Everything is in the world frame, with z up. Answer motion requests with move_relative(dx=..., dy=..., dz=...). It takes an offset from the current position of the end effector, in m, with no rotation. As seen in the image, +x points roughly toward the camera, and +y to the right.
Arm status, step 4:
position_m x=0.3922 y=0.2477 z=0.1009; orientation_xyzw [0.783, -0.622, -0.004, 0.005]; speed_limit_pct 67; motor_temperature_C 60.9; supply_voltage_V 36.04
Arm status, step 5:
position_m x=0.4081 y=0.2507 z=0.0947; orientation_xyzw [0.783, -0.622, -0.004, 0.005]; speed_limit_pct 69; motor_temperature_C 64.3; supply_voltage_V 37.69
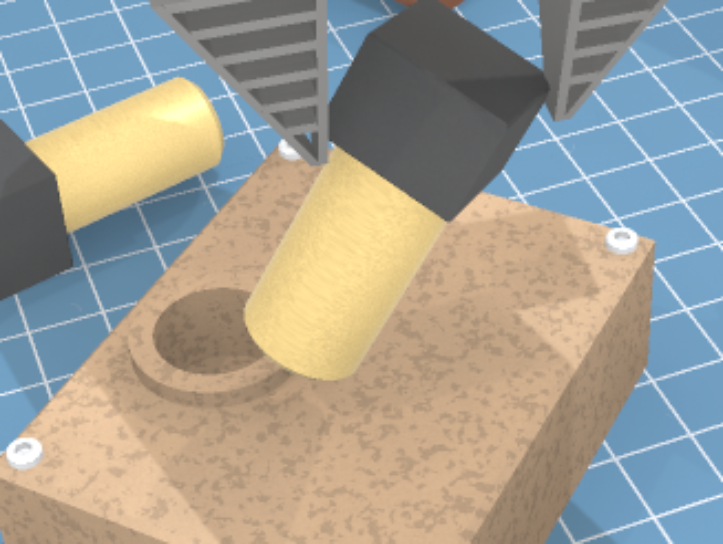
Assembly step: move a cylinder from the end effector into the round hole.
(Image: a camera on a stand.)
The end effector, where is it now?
x=0.4081 y=0.2507 z=0.0947
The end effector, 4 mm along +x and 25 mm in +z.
move_relative(dx=0.0040, dy=0.0000, dz=0.0250)
